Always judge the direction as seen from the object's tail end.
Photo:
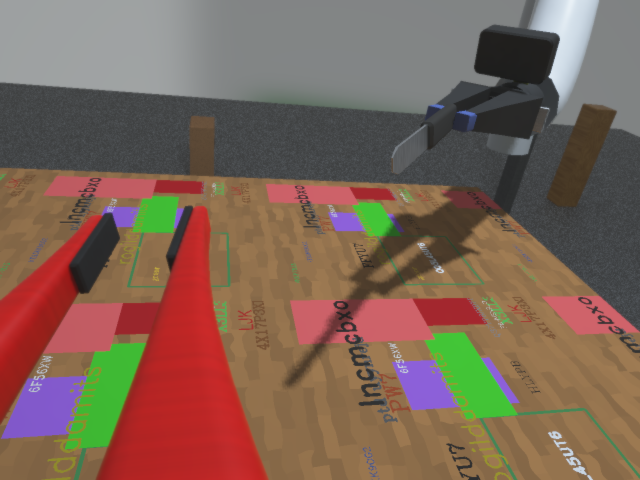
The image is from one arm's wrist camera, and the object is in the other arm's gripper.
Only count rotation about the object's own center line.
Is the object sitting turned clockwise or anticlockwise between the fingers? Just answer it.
Clockwise

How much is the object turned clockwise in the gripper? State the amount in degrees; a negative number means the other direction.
12
